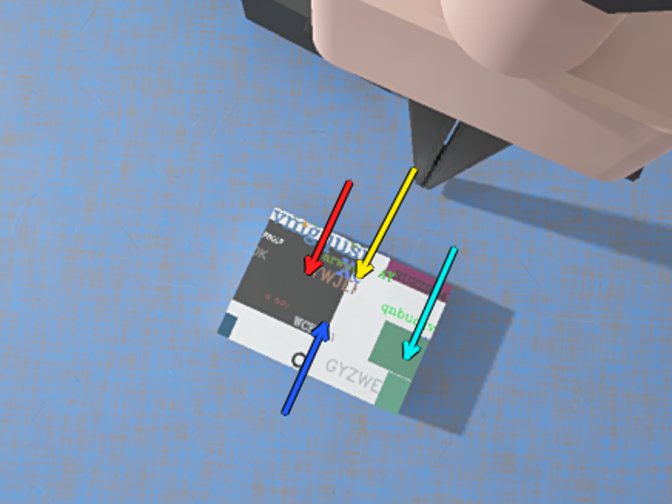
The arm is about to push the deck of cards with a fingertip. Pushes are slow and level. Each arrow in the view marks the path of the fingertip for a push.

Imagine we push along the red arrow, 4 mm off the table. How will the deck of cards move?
It slides, and turns counterclockwise by about 15° (seen from above).
